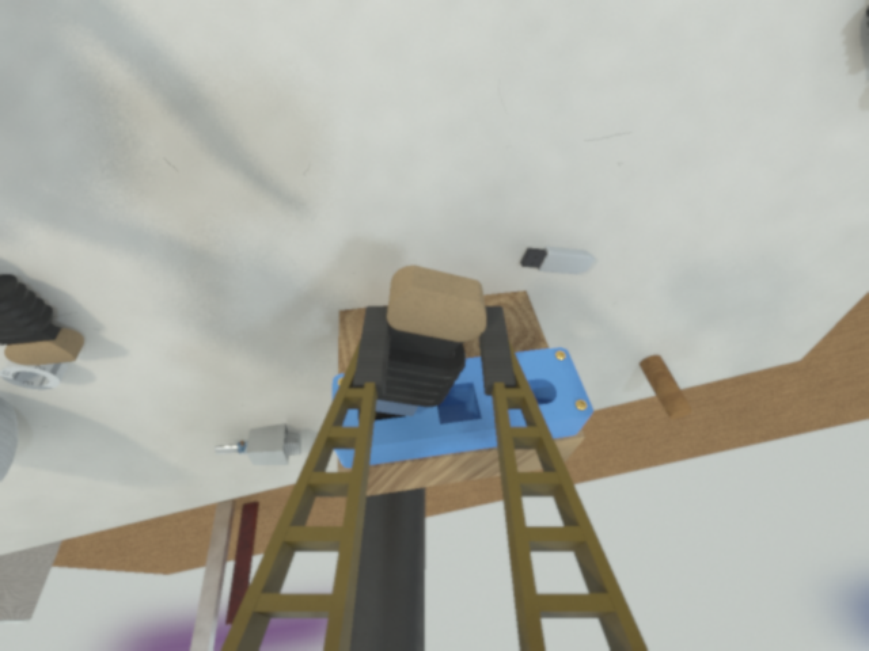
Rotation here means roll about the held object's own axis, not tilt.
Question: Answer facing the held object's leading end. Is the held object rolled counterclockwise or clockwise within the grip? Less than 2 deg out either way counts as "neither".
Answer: neither
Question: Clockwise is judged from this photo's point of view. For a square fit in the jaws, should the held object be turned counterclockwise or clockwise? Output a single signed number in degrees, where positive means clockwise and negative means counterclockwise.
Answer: 0
